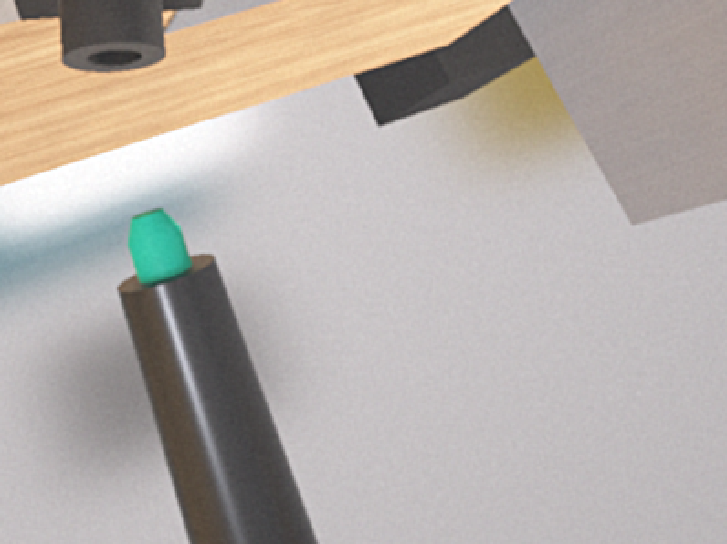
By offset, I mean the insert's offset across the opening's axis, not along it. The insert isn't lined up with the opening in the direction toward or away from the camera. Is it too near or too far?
Too near
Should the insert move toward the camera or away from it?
away
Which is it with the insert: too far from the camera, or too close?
Too close to the camera, 4 mm.
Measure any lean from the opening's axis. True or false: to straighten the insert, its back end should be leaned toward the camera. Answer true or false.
true
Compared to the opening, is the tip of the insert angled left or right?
Left.
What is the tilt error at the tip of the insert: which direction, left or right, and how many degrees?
Left, 14.2°
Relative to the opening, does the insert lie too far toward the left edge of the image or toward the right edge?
It lies too far toward the right edge.
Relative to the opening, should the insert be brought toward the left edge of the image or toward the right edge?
It should be brought toward the left edge.
